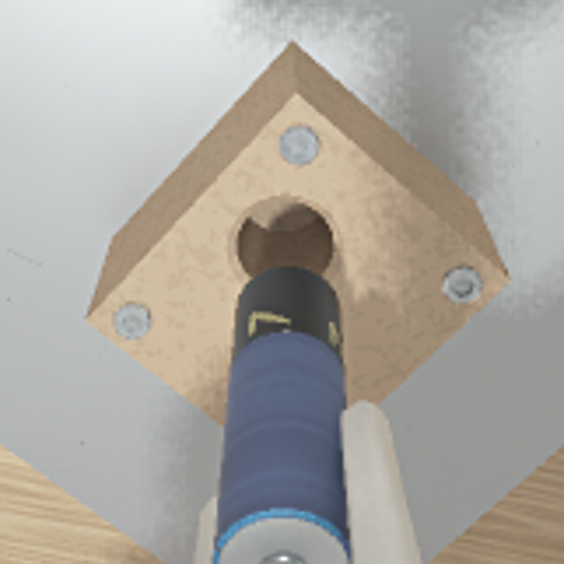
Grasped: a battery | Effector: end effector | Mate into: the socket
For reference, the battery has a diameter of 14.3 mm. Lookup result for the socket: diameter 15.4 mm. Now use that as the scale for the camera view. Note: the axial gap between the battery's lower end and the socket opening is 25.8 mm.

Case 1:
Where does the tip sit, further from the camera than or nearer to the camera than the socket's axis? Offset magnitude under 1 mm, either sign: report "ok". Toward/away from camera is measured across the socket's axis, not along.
Nearer

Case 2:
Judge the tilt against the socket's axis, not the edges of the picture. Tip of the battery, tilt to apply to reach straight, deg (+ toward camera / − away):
-5°

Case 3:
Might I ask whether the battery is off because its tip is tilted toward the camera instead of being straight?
Yes

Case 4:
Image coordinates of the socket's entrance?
(285, 250)

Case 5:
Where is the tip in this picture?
(288, 311)

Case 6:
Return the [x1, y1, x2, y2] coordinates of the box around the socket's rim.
[236, 204, 334, 294]

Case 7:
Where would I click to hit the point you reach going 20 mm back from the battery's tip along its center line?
(286, 395)

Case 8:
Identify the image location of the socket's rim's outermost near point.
(283, 203)

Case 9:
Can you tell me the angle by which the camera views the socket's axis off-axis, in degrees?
23

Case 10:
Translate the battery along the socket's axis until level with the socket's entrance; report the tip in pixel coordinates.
(285, 239)
